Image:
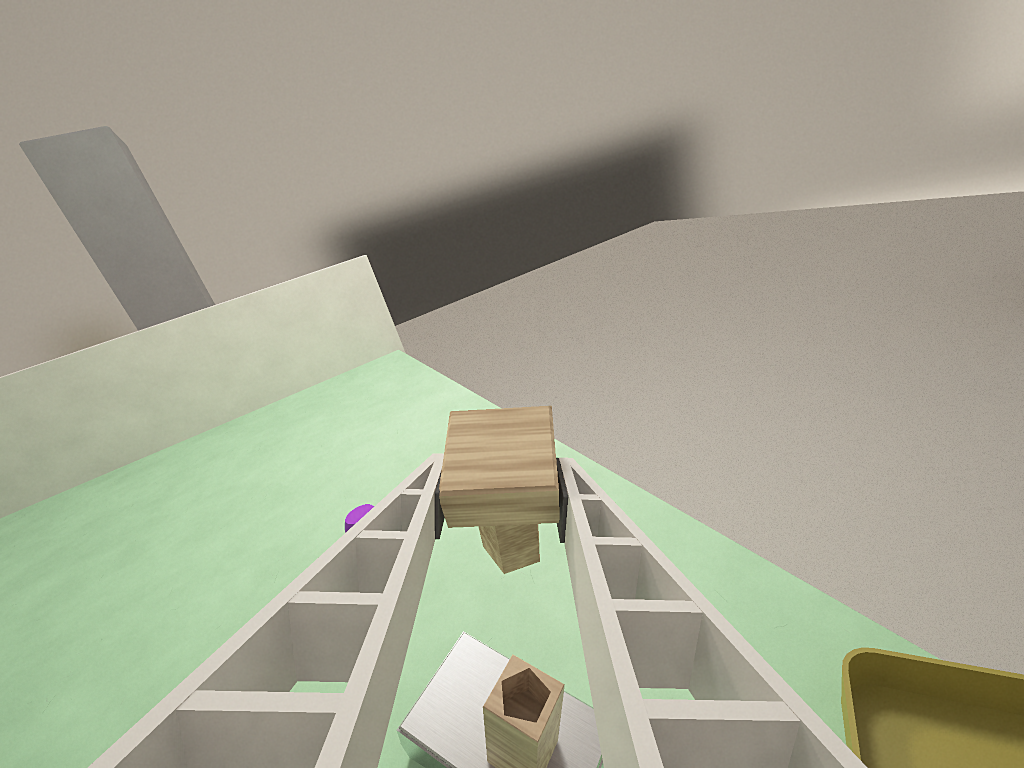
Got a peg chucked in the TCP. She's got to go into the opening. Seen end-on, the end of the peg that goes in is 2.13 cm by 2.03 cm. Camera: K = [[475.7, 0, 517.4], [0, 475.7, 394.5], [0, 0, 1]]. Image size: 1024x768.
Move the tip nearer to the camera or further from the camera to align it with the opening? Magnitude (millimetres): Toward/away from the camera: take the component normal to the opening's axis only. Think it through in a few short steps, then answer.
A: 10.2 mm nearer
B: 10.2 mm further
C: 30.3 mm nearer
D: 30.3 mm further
Tip at (514, 545), opening at (524, 695)
Gap along the axis ≈ 90.9 mm
Pushed straight in, it lands at (514, 671)
Its miss has a component of 23.7 px further from the camera
Scale that way ≈ 2.32 px/mm
Offset = 23.7 / 2.32 = 10.2 mm
So: A
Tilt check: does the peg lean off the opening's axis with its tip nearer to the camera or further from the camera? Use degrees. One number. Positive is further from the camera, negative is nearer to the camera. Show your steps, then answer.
Tip at (514, 545)
50 mm back along its center line: (500, 456)
If it were straight, that would be at (513, 437)
The difference has a component of 16.5 px nearer to the camera
At about 2.22 px/mm, that's 16.5 / 2.22 = 7.4 mm
Its back end leans asin(7.4 / 50) = 9° that way, so its tip points further from the camera
So: +9
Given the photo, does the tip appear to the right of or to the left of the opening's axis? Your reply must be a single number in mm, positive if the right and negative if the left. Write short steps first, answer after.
Tip at (514, 545), opening at (524, 695)
Gap along the axis ≈ 90.9 mm
Pushed straight in, it lands at (514, 671)
Its miss has a component of 10.3 px to the left
Scale that way ≈ 2.18 px/mm
Offset = 10.3 / 2.18 = 4.7 mm
So: -4.7
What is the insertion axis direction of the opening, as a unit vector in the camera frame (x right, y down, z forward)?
[0.00, 0.83, 0.56]
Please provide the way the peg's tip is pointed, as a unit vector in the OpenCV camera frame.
[0.07, 0.73, 0.68]
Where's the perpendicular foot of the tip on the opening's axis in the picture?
(527, 570)
